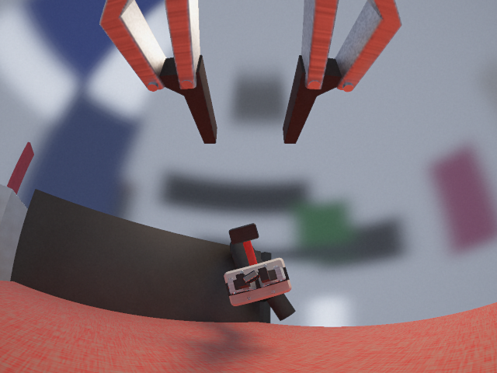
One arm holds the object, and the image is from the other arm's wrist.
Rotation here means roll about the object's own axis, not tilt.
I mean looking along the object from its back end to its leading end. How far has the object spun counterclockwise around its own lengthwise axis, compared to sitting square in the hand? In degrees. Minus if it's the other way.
-17
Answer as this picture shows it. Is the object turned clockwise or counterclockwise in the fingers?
counterclockwise
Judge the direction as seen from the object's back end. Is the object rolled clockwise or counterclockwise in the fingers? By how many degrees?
clockwise, 17°
